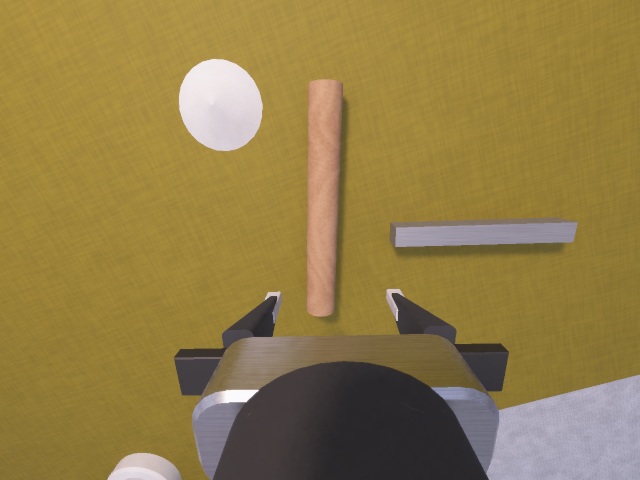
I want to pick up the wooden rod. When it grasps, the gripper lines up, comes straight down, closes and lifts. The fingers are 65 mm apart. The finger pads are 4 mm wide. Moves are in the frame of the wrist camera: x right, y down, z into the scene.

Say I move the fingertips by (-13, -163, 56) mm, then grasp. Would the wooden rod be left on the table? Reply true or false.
false

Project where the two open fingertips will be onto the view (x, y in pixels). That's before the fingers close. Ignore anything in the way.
(276, 88) and (354, 84)

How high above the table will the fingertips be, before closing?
11 mm
